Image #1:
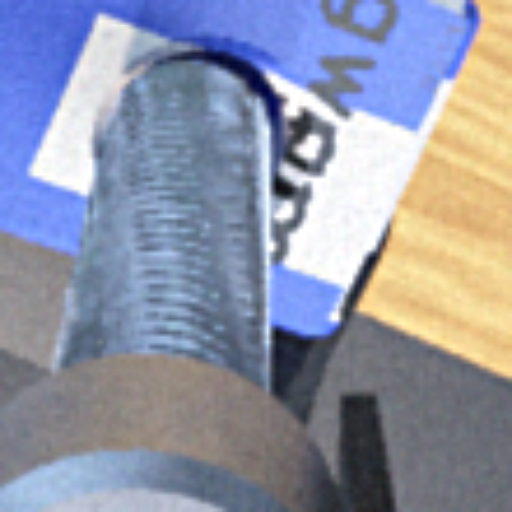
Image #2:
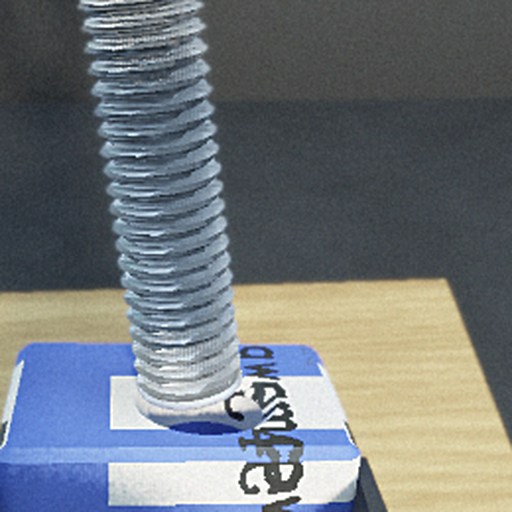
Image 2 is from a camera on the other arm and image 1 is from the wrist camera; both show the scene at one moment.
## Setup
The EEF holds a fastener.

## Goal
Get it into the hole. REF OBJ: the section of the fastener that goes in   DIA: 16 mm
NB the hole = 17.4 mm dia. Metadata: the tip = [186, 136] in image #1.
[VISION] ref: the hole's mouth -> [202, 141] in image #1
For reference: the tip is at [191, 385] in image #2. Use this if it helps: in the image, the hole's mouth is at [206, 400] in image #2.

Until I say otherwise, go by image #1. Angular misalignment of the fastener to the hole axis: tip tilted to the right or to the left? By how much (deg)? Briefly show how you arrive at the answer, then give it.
Tip at [186, 136]
50 mm back along its center line: [165, 342]
If it were straight, that would be at [267, 362]
The difference has a component of 89.3 px to the left
At about 13.37 px/mm, that's 89.3 / 13.37 = 6.7 mm
Its tail end leans asin(6.7 / 50) = 8° that way, so its tip points to the right
=> right, 8°

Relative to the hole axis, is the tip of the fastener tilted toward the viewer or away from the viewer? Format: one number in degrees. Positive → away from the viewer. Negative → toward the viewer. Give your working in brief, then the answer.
Tip at [186, 136]
50 mm back along its center line: [165, 342]
If it were straight, that would be at [267, 362]
The difference has a component of 50.8 px toward the viewer
At about 12.01 px/mm, that's 50.8 / 12.01 = 4.2 mm
Its tail end leans asin(4.2 / 50) = 5° that way, so its tip points away from the viewer
=> 5

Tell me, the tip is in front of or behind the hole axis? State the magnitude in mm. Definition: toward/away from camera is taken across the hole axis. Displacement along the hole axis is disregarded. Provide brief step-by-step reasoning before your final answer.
Image #1: tip at [186, 136], hole at [202, 141]
Image #2: tip at [191, 385], hole at [206, 400]
Let g be the gap along the axis, d the offset away from image #1's camera, and s the offset to the right in image #1
s ≈ -1.3 mm
In image #1 it looks -1.1 mm out along the axis: 0.37 g + 0.93 d + 0.01 s = -1.1
In image #2 it looks 2.1 mm out along the axis: 0.89 g - 0.3 d + 0.34 s = 2.1
Solving: g = 2.2 mm, d = -2.0 mm
=> in front, 2.0 mm

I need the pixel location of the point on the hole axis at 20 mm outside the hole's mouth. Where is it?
[232, 219]

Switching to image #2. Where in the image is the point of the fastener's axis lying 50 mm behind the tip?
[146, 47]

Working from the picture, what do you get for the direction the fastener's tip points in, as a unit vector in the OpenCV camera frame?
[0.09, 0.91, 0.42]

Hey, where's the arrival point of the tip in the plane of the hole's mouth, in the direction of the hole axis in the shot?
[190, 398]

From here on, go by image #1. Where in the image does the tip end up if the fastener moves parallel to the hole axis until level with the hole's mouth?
[183, 128]
